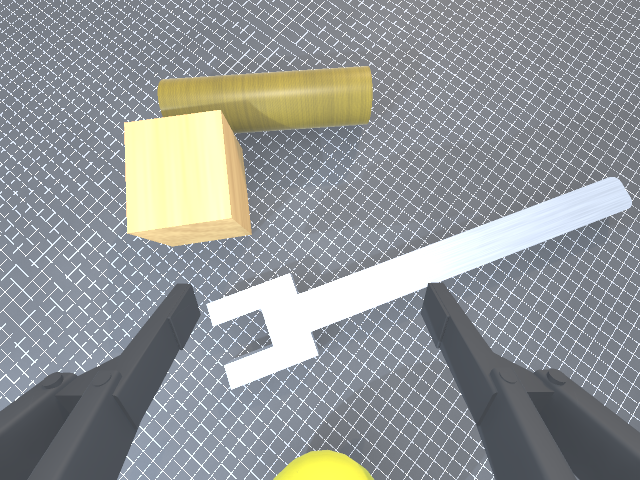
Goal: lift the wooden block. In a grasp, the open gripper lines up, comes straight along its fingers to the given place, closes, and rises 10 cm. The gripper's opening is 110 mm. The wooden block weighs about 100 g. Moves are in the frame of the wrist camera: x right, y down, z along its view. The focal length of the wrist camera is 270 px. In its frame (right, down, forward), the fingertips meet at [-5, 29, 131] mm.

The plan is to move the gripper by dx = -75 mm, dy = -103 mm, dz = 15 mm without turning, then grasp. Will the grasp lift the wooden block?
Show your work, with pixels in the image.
Open fingertips: [69, 101] and [274, 100]
Their height above the table: 60 mm
Way in: clear.
Between the pads: nothing. They close 10 mm short of it.
Answer: No.
